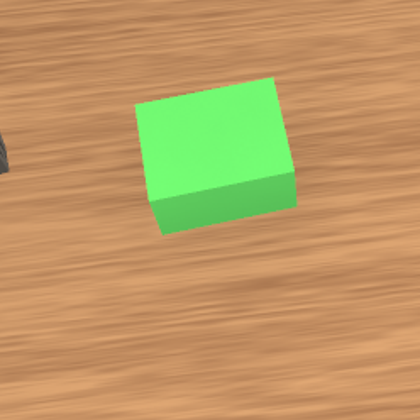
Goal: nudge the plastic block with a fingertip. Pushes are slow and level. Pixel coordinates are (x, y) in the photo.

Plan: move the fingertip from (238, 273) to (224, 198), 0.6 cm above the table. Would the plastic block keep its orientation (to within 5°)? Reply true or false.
true
